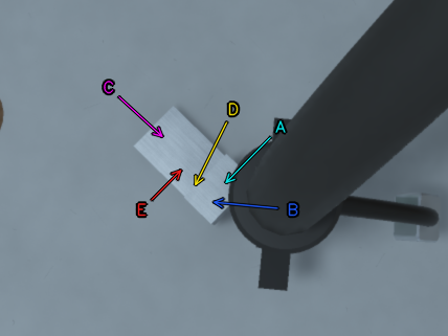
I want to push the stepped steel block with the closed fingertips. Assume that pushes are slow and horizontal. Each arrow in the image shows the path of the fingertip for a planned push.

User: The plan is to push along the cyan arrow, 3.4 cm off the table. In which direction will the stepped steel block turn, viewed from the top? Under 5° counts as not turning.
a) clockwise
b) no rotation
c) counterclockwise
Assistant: a
